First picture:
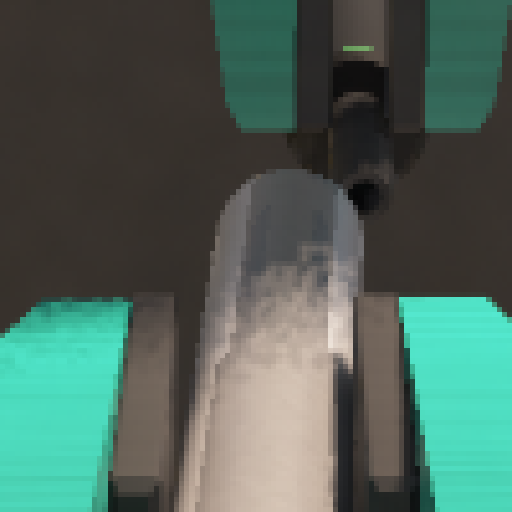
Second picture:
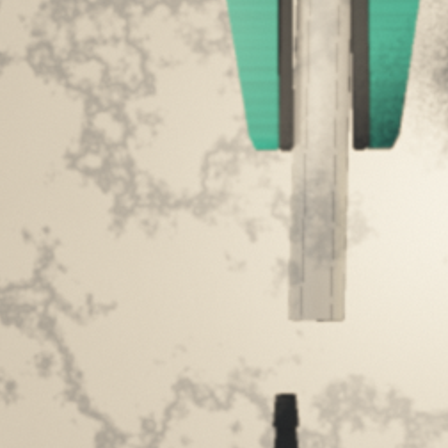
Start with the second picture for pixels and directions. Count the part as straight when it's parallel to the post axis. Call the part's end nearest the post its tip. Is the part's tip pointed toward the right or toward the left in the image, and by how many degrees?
Toward the left, 2.1°
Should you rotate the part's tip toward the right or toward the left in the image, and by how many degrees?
Toward the right, 2.1°
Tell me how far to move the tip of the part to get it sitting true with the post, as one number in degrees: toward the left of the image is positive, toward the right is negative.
-2.1°
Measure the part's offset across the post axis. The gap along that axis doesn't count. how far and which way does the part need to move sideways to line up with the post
4.4 mm left
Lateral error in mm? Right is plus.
4.4 mm
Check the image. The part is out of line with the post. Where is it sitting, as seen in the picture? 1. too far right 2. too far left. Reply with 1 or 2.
1
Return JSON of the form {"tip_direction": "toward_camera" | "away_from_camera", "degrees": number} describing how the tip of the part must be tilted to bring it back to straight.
{"tip_direction": "away_from_camera", "degrees": 3.2}
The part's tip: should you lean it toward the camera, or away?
away
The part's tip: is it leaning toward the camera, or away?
toward
